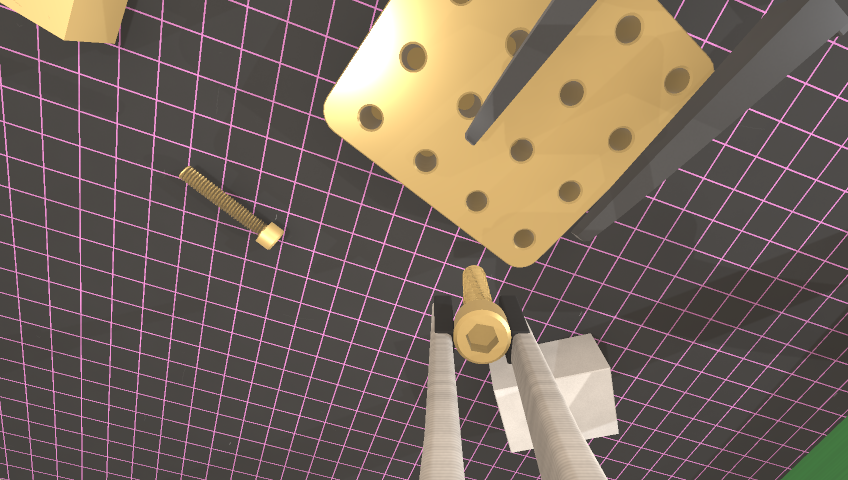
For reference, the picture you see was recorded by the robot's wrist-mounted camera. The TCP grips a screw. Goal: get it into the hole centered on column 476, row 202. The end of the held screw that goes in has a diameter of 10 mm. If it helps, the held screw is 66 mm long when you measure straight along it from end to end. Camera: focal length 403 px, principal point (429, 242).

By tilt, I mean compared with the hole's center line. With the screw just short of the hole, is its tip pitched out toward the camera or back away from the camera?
Back away from the camera
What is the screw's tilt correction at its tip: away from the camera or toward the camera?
The tip needs 14° toward the camera.
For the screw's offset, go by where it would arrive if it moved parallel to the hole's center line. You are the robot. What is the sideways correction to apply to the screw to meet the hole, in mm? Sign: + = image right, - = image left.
+8.9 mm
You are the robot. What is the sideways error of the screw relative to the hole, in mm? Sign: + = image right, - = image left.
-8.9 mm
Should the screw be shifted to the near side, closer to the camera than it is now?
Yes
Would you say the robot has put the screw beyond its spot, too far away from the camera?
Yes
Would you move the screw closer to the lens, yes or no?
Yes
